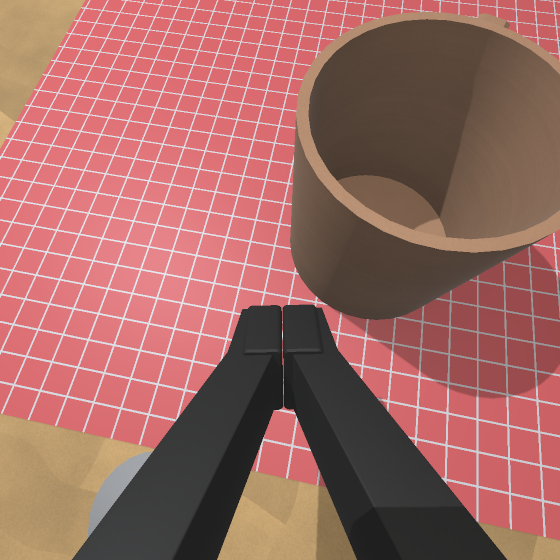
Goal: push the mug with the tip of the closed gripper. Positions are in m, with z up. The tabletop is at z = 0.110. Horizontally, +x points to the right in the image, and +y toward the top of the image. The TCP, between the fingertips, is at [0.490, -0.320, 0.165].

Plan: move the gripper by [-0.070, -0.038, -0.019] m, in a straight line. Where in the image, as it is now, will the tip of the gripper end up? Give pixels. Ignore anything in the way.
[72, 457]

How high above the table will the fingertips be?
0.036 m

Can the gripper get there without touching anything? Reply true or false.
true
